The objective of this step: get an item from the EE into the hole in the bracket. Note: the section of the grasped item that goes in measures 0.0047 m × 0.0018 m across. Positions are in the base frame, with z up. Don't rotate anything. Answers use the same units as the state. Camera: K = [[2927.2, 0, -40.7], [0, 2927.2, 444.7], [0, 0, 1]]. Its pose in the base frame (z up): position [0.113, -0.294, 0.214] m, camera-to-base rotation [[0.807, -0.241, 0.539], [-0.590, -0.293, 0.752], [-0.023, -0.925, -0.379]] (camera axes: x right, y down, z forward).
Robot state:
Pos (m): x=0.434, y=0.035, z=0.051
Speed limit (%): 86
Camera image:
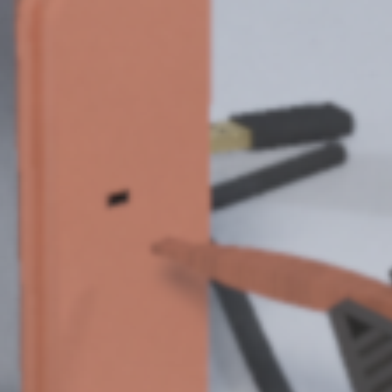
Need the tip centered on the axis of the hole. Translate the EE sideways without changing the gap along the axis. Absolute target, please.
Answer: x=0.434, y=0.035, z=0.057
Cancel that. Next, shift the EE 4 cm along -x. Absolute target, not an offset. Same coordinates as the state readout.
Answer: x=0.394, y=0.035, z=0.051
